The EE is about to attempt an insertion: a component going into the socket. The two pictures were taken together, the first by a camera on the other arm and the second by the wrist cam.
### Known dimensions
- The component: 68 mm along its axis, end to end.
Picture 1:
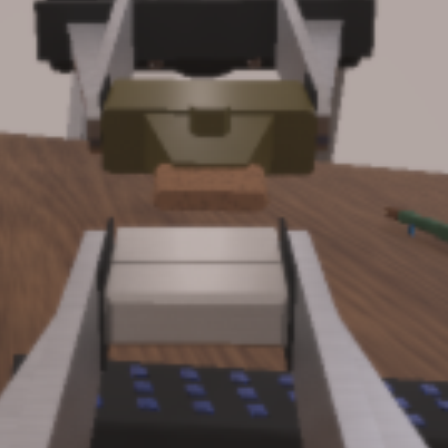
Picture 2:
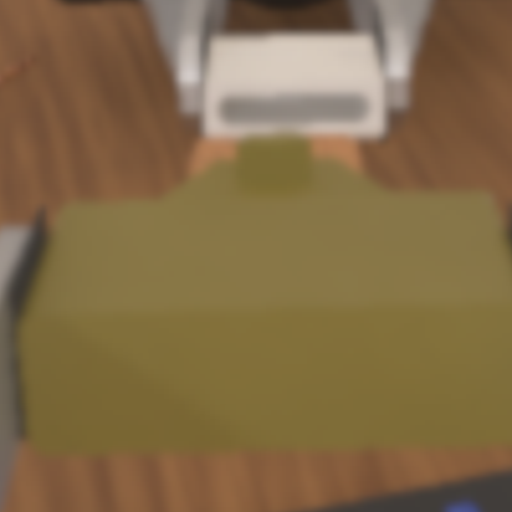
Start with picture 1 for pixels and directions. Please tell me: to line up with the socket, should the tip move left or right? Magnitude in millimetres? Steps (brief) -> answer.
Tip at (210, 201), socket at (196, 251)
Gap along the axis ≈ 21.5 mm
Pushed straight in, it lands at (212, 245)
Its miss has a component of 15.8 px right
Scale that way ≈ 6.14 px/mm
Offset = 15.8 / 6.14 = 2.6 mm
Answer: 2.6 mm left
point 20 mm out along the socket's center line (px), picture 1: (196, 209)
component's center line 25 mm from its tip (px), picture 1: (209, 160)
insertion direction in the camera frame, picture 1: [-0.02, 0.39, -0.92]
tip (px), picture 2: (276, 148)
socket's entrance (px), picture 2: (293, 108)
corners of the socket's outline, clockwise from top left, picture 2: (217, 94), (369, 91), (369, 123), (218, 125)
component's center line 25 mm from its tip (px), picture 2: (276, 215)
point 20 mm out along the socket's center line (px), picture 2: (295, 152)
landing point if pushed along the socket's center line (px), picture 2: (275, 101)
